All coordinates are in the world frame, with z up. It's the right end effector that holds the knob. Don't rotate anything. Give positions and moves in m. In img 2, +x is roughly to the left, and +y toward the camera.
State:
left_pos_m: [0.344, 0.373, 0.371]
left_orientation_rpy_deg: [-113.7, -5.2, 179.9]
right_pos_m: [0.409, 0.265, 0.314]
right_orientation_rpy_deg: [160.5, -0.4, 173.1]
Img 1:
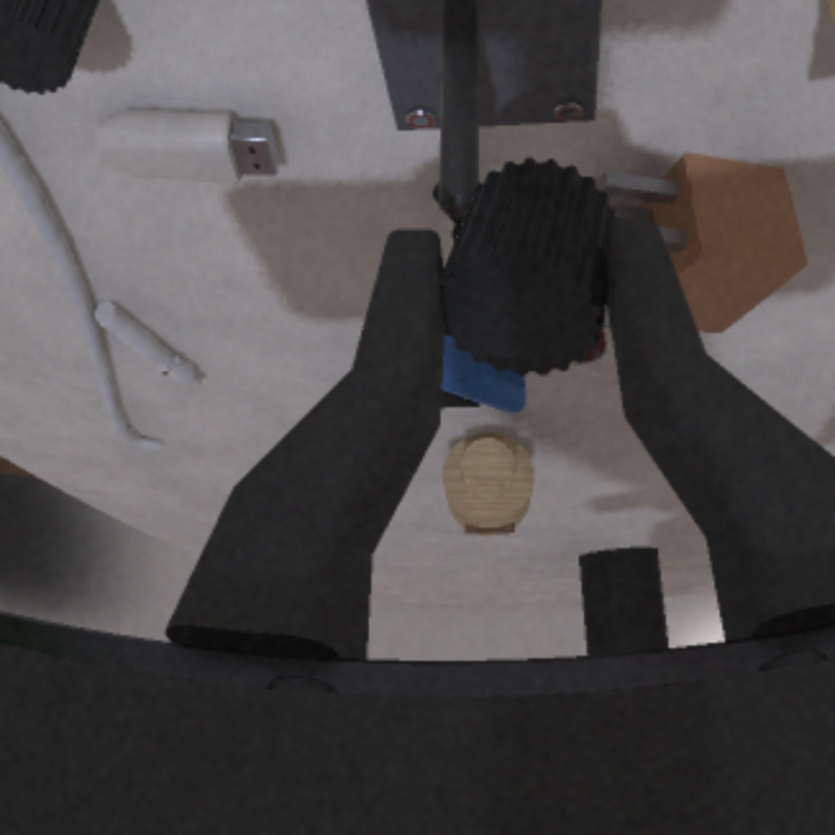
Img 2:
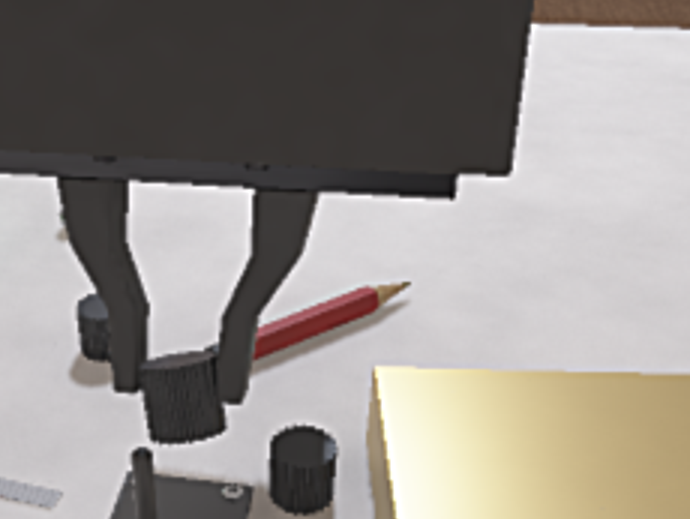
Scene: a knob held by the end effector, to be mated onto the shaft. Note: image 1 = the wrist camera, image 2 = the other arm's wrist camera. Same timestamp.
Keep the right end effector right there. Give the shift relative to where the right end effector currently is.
[0.000, 0.000, 0.000]
